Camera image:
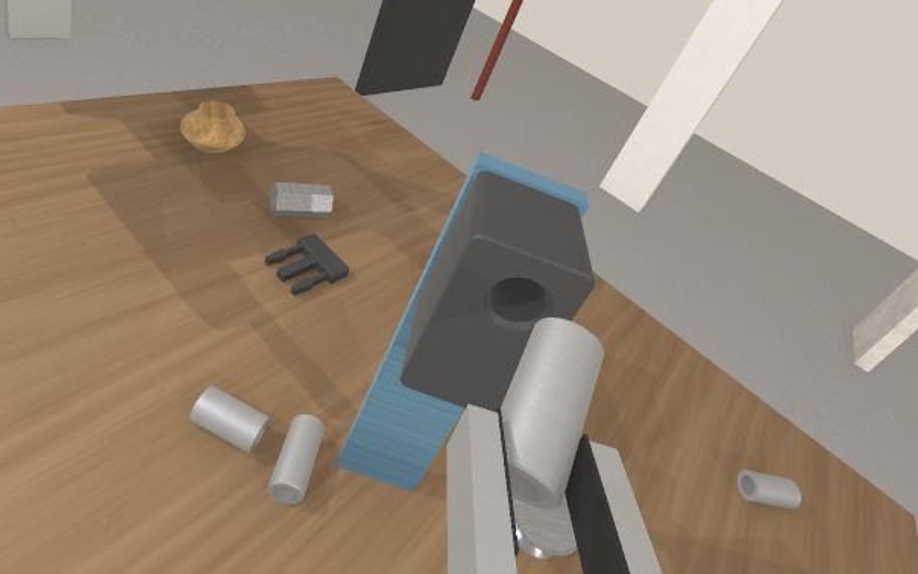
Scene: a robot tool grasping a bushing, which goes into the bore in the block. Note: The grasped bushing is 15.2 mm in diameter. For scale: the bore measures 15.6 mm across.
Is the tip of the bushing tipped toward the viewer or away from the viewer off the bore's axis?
toward
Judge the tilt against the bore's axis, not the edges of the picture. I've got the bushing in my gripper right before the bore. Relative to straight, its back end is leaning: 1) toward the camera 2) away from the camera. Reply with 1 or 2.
2
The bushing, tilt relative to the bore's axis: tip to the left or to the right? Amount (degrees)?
22° right
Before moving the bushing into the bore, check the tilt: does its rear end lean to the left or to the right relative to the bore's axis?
left
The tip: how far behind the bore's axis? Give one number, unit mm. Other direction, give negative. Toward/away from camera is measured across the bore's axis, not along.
-9.7
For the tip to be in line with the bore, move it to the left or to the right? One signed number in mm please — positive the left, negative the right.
11.0
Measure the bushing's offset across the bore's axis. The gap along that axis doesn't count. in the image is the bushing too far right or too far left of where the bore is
too far right
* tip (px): [567, 341]
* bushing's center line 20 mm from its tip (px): [537, 430]
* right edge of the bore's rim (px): [548, 303]
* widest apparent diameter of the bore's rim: 60 px
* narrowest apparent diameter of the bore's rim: 45 px
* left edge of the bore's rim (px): [488, 304]
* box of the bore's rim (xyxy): [488, 281, 548, 326]
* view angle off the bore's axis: 43°
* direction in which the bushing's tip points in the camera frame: [0.45, -0.58, 0.68]
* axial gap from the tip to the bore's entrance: 22.2 mm
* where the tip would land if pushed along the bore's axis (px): [559, 273]
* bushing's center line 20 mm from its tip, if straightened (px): [578, 427]
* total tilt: 24°
